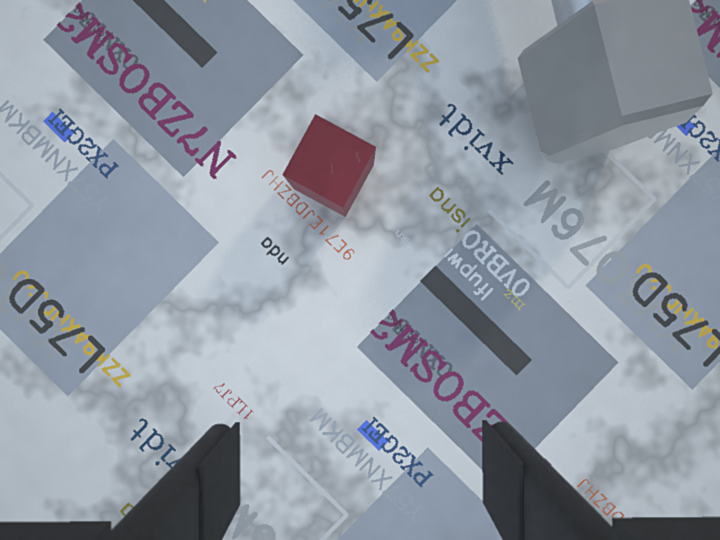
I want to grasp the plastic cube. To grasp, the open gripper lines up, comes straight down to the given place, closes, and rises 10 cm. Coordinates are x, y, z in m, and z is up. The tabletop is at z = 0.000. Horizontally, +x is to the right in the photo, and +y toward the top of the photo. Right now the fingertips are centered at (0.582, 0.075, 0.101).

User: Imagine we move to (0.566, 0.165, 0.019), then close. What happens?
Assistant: It's held firmly, and lifts cleanly.
